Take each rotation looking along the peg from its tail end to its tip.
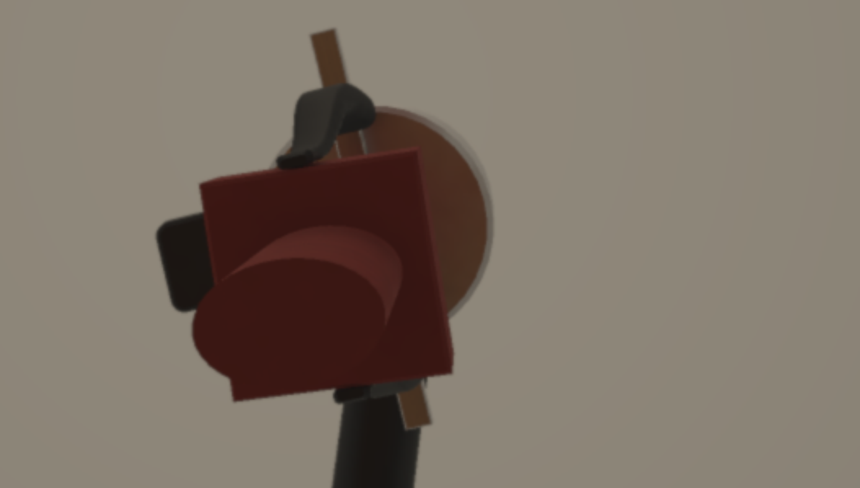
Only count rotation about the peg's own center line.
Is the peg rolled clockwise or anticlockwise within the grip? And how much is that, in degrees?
anticlockwise, 5°
